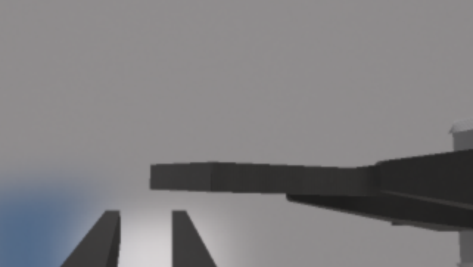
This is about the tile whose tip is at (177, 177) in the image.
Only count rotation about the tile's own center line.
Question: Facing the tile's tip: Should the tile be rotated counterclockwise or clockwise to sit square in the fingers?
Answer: counterclockwise
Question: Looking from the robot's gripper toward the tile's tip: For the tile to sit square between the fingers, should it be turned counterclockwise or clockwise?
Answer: clockwise
